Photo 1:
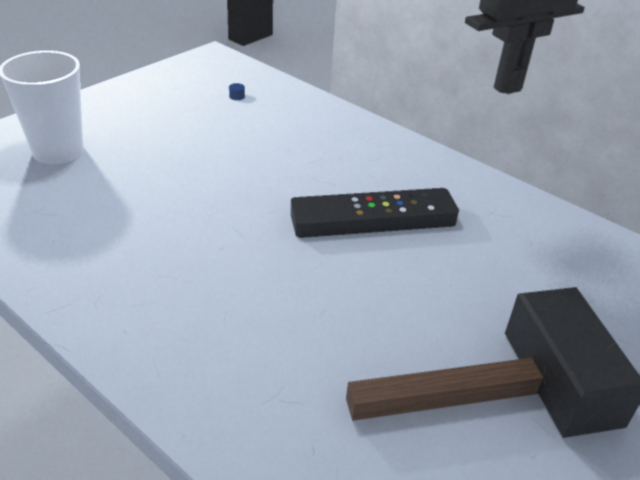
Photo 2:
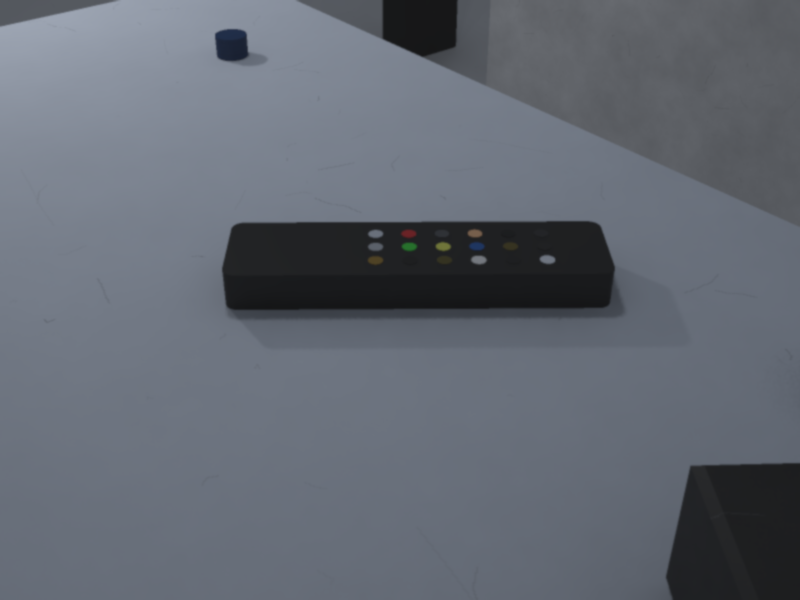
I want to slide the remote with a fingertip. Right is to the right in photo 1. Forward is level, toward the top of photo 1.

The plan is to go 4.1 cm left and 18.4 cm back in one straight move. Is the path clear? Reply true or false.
true
